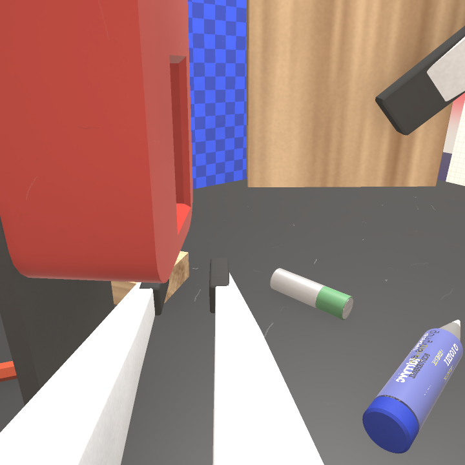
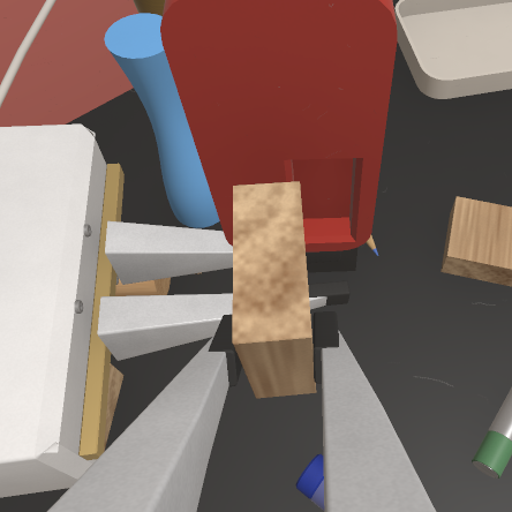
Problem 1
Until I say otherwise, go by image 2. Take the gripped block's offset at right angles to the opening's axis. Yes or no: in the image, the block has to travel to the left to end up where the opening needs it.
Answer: No
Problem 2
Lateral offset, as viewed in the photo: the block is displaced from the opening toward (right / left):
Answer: Left
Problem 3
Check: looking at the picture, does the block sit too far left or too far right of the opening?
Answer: Too far left
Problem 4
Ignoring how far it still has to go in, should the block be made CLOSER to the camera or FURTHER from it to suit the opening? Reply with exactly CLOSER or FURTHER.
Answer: FURTHER
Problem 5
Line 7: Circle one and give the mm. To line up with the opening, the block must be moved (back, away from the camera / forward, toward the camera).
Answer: Back, away from the camera, 15.5 mm
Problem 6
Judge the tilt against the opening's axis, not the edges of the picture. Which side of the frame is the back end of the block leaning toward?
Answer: Right
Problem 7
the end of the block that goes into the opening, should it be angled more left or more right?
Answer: right
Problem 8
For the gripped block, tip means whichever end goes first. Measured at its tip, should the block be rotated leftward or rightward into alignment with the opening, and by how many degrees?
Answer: Rightward, 2.6°
